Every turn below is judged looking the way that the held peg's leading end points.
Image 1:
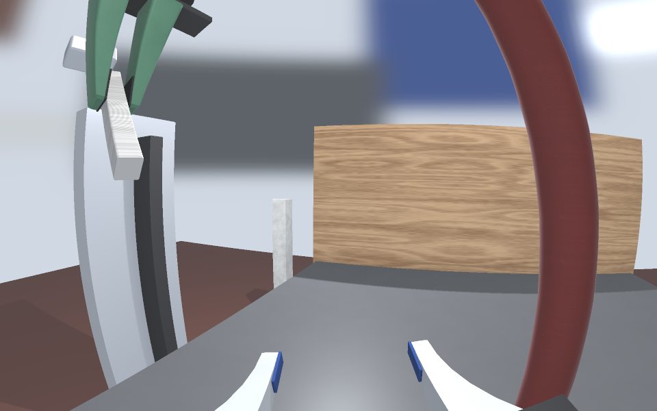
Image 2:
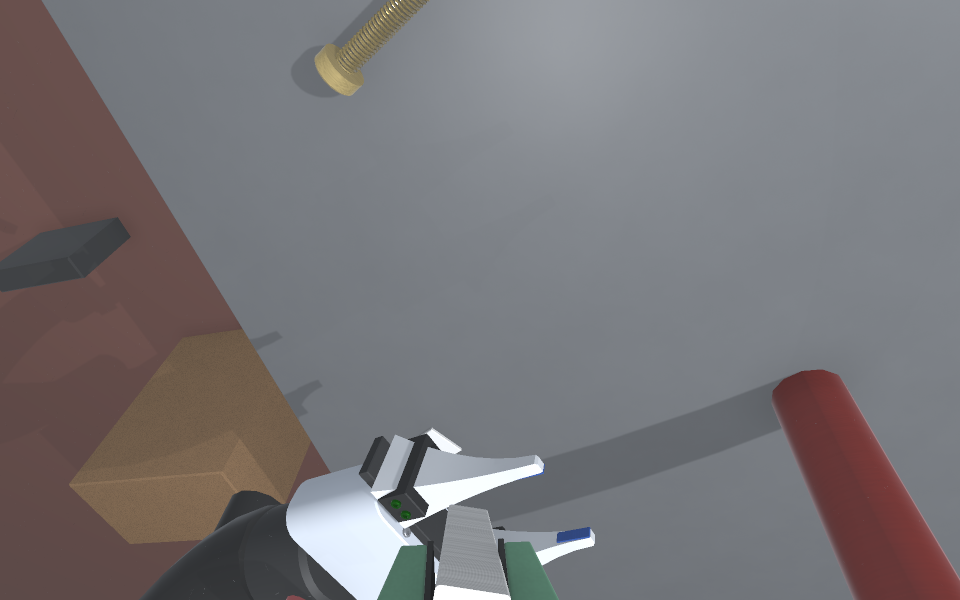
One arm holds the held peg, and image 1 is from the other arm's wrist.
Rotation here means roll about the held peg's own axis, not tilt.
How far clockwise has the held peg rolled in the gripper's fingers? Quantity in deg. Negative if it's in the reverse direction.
+10
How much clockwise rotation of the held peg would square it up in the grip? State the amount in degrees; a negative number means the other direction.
-10
